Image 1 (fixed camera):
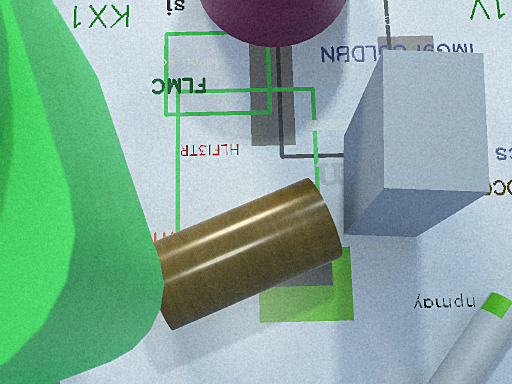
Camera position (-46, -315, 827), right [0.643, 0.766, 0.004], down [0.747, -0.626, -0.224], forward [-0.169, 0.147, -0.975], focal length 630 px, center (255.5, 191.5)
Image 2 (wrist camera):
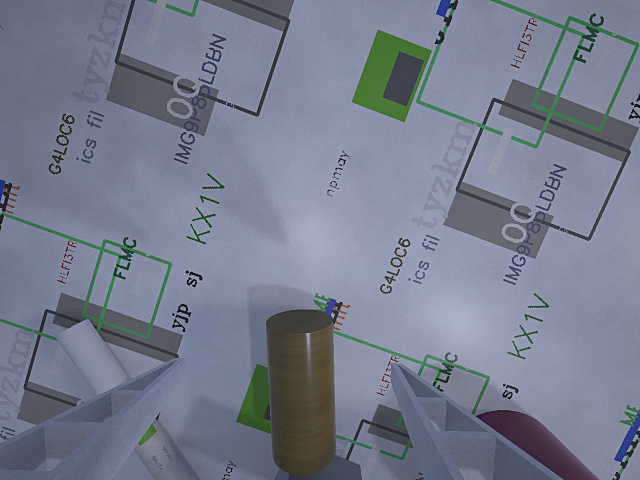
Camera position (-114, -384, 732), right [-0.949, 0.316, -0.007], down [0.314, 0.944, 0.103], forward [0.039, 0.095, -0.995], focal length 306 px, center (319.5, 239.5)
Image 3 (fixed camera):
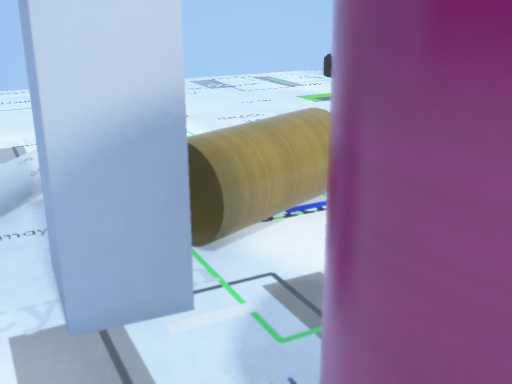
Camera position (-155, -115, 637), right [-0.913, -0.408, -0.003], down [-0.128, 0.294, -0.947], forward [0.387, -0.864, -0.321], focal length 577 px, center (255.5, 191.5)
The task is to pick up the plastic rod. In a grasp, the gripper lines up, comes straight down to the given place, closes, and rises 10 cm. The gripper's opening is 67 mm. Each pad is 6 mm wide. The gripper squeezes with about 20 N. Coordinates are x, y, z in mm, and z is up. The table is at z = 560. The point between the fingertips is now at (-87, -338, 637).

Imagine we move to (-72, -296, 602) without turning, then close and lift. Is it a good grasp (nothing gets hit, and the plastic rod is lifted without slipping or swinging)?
No
